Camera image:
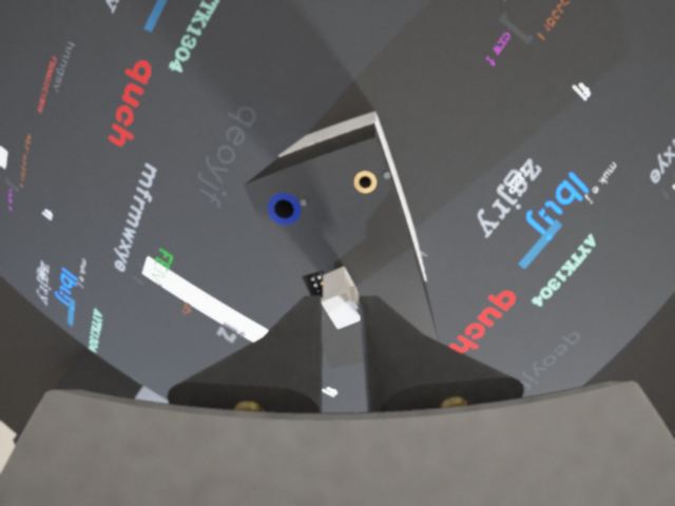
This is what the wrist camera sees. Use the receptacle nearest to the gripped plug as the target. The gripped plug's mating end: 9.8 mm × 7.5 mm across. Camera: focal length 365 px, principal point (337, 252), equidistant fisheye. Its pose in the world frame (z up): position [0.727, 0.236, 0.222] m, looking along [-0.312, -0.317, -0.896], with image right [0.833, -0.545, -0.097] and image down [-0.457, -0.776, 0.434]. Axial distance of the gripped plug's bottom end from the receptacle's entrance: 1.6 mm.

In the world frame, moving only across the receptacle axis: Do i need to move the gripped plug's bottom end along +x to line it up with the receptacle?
No
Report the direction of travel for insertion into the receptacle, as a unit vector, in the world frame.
[0.00, 0.00, -1.00]
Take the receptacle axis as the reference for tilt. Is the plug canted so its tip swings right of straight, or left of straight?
Left
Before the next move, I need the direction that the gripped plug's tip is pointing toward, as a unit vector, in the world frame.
[-0.07, 0.11, -0.99]
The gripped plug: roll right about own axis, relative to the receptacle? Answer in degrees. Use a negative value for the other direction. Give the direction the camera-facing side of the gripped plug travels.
-5
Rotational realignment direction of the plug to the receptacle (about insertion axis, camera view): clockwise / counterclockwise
clockwise
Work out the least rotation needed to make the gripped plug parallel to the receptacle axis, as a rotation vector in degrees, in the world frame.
[-6, -4, 0]
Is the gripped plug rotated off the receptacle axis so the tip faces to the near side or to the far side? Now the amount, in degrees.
1° to the near side
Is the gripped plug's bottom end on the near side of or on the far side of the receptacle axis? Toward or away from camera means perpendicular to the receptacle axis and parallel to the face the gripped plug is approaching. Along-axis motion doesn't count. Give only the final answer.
Near side
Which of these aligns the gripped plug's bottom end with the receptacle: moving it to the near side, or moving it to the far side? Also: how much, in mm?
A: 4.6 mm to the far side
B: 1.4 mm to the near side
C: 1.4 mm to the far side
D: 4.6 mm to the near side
A
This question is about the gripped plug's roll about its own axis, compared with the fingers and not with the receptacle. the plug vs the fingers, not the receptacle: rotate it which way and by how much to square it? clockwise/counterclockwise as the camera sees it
clockwise, 26°
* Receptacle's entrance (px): (317, 285)
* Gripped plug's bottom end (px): (340, 281)
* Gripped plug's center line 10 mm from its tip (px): (341, 299)
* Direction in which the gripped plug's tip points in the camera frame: [-0.02, -0.48, 0.88]
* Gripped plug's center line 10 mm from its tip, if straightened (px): (337, 297)
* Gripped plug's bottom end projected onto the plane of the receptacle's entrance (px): (340, 279)
